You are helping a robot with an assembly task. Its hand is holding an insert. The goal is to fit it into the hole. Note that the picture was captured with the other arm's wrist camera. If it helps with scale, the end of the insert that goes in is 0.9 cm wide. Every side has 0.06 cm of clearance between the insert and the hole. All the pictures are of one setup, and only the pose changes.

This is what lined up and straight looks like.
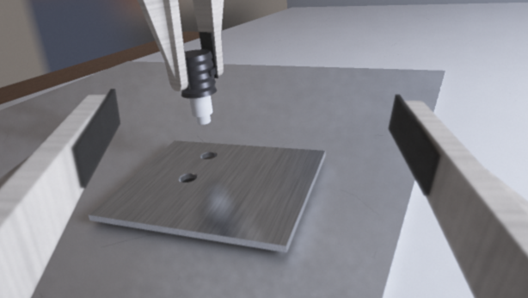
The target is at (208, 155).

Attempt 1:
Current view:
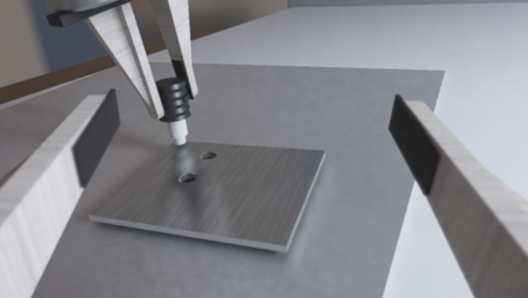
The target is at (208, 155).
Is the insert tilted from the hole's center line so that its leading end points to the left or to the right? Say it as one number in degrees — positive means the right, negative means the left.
0

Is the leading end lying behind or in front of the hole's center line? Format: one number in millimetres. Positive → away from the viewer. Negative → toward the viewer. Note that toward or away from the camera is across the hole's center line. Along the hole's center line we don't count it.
24.1

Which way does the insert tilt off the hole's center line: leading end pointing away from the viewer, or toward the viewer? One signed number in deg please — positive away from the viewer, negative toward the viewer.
0

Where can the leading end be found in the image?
(179, 142)

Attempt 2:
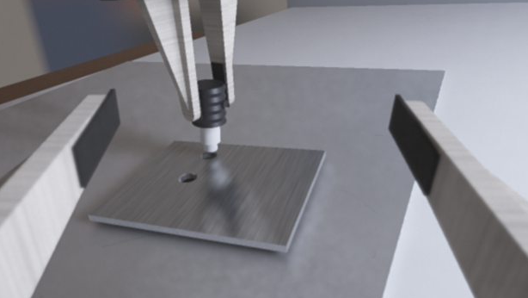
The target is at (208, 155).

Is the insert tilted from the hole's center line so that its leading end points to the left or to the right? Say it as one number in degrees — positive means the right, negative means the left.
-5

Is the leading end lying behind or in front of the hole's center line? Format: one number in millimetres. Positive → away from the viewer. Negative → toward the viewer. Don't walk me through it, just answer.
0.7

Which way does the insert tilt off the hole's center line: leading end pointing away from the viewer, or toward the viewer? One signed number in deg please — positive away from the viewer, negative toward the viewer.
2

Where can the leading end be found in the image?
(210, 149)

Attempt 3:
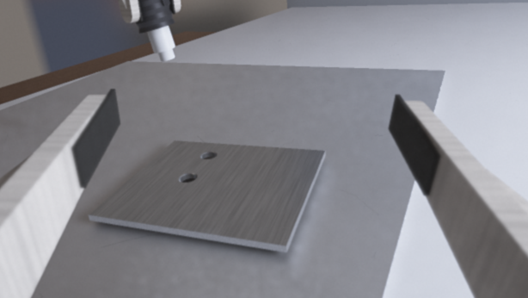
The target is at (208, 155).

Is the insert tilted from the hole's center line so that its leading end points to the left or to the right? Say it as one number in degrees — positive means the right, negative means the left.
9

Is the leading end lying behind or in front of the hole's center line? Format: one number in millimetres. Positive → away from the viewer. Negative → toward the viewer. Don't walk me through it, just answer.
6.6

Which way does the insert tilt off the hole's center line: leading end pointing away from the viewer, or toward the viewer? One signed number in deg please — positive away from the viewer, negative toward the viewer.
-4

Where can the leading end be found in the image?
(167, 59)

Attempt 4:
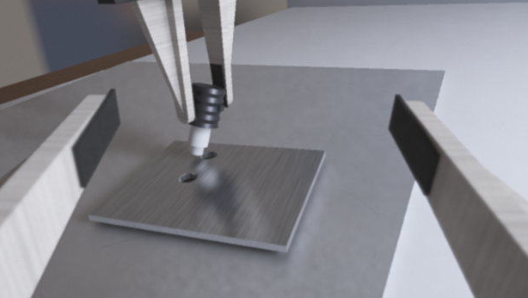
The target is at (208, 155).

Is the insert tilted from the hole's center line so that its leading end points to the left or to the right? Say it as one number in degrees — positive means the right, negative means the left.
-19

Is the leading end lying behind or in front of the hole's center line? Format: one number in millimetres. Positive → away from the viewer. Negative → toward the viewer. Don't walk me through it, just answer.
-0.7

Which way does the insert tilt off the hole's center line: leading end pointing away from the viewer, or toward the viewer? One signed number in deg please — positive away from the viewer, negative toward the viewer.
-8

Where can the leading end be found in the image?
(195, 153)

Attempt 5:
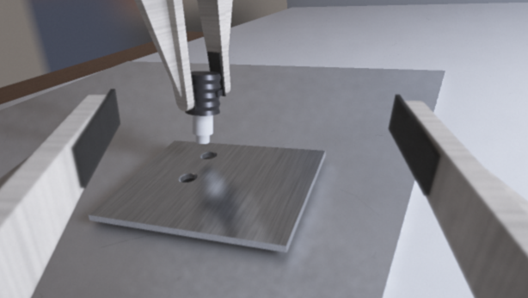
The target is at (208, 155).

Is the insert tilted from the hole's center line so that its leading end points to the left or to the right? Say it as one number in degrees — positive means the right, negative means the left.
-9

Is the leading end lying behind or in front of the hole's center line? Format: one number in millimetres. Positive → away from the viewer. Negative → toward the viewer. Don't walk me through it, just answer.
-0.8

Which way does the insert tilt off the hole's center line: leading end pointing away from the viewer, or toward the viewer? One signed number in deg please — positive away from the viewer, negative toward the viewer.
-7

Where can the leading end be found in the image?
(202, 142)

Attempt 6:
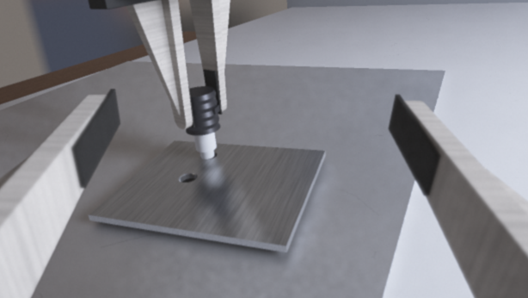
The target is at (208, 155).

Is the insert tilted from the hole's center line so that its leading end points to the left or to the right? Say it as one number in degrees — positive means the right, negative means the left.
0

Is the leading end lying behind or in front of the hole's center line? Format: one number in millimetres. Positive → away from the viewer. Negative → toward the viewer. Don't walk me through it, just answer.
-1.2

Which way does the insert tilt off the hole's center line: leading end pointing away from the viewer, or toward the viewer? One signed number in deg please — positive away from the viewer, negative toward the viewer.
0

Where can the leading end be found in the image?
(207, 156)

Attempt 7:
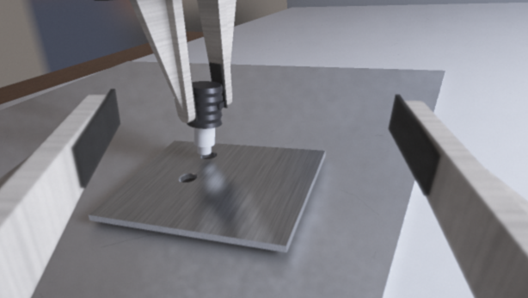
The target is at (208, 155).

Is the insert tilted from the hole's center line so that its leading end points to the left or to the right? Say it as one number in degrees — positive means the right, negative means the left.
-9

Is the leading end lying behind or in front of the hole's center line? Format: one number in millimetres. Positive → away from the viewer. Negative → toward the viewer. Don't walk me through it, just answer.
-3.5

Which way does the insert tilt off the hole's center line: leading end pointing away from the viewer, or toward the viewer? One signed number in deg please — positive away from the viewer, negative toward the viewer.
-3

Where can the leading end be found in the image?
(204, 152)
